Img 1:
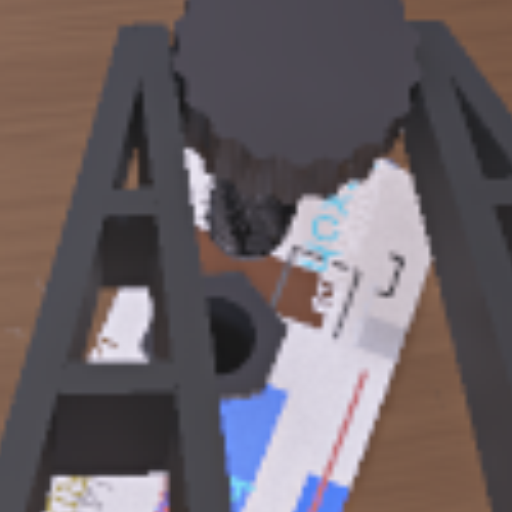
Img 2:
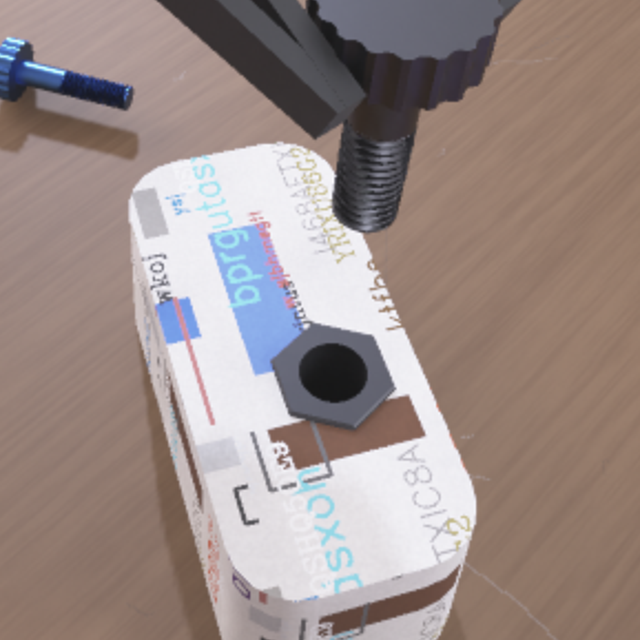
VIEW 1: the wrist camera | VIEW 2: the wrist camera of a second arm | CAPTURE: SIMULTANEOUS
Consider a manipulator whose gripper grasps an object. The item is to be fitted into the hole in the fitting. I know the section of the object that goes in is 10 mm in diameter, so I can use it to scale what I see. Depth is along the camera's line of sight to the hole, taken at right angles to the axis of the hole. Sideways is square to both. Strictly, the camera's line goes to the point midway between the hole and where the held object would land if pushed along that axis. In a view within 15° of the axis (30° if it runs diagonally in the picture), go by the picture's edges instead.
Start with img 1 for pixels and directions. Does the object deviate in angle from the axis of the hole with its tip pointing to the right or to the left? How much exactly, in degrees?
right, 2°
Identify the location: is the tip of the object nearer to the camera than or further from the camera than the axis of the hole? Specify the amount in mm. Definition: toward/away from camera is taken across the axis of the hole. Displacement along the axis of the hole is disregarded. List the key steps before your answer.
Img 1: tip at (247, 223), hole at (215, 336)
Img 2: tip at (364, 207), hole at (333, 372)
Let g be the gap along the axis, d the offset away from img 1's camera, and s the offset to the right in img 1
s ≈ -1.6 mm
In img 1 it looks 13.4 mm out along the axis: 0.31 g + 0.95 d + 0.01 s = 13.4
In img 2 it looks 23.4 mm out along the axis: 0.55 g - 0.76 d - 0.35 s = 23.4
Solving: g = 42.1 mm, d = 0.4 mm
Final answer: further, 0.4 mm
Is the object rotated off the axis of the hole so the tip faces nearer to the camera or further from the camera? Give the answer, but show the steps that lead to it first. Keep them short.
If it were straight, the object would be seen about 22° from end-on
It's seen about 24° from end-on
Its tail end leans 24 - 22 = 2° further from the camera, so its tip points nearer to the camera
Final answer: nearer
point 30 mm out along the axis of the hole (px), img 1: (244, 264)
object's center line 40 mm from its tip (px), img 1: (295, 60)
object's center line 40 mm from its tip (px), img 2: (403, 2)
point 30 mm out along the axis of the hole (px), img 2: (346, 259)
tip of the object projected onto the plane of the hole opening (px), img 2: (342, 371)
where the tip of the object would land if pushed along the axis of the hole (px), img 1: (205, 329)
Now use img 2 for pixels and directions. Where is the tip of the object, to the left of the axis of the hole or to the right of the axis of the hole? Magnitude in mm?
right, 1.6 mm
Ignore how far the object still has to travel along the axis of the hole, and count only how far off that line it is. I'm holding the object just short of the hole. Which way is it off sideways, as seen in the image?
Right.
